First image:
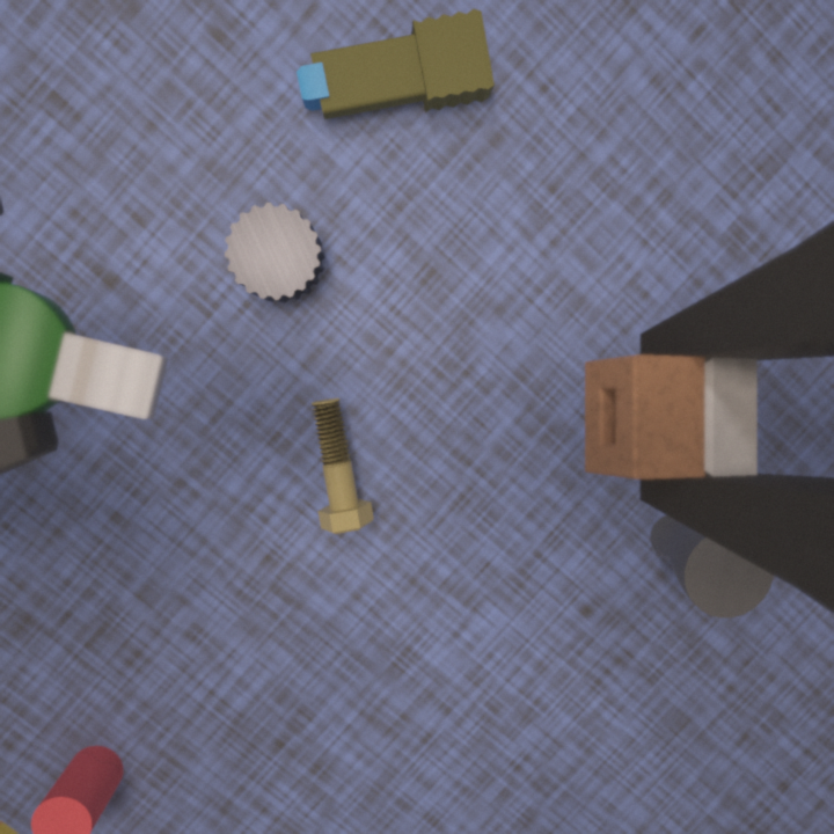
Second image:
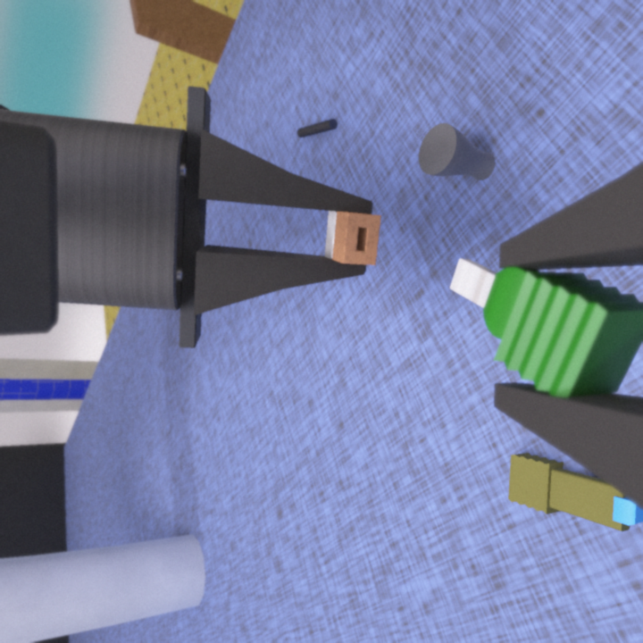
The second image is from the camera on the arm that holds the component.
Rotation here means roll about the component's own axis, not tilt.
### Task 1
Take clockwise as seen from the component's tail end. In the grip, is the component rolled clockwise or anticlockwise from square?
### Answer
anticlockwise
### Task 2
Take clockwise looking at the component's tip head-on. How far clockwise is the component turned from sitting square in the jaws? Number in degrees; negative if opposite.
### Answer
4
